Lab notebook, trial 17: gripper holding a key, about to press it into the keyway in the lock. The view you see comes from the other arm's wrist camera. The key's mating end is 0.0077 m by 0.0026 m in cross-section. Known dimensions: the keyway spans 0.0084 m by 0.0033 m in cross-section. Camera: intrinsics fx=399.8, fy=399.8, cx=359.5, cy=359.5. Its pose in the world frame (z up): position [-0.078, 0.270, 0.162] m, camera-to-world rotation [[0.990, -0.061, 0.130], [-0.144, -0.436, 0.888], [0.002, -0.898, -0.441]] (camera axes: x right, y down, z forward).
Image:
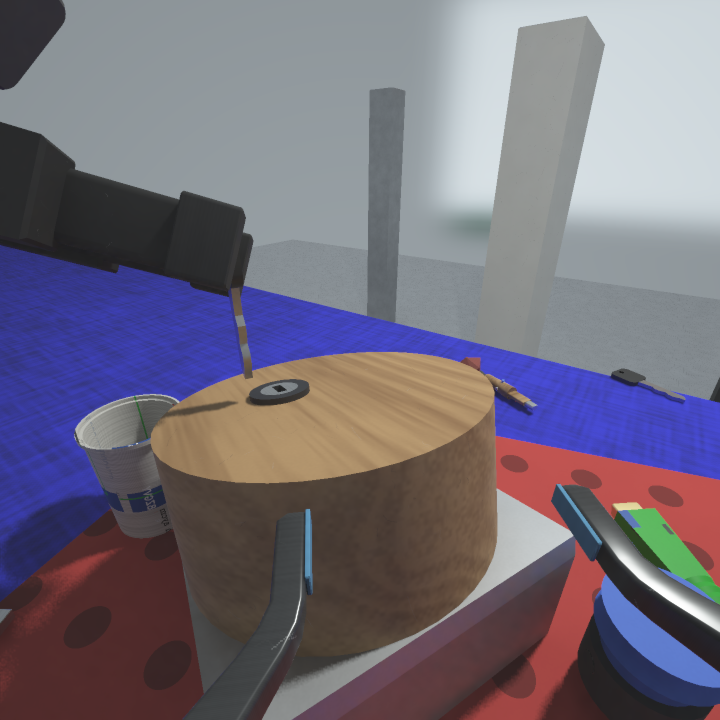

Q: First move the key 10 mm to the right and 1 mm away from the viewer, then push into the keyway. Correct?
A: No. Tilt the key's rear end 4° away from the viewer, pivoting on its leading end. Twist it 2° anticlockwise, as seen from its rear end. Then make that move, and push it straight in.

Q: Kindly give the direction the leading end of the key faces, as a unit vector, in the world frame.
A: [0.05, -0.14, -0.99]

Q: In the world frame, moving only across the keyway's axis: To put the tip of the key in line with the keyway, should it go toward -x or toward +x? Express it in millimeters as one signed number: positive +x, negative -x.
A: 10

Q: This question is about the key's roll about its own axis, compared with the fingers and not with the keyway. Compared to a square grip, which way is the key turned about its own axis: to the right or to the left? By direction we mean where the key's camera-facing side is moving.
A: Right

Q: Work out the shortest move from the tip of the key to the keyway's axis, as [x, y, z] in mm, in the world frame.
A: [9.7, 2.7, 0.2]
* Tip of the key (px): (248, 377)
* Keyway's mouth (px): (279, 388)
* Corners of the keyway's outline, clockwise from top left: (271, 387), (280, 384), (287, 390), (278, 392)
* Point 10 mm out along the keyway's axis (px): (274, 362)
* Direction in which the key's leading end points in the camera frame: [0.07, 0.95, 0.32]
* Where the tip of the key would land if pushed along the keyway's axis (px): (251, 394)
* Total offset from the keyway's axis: 10 mm
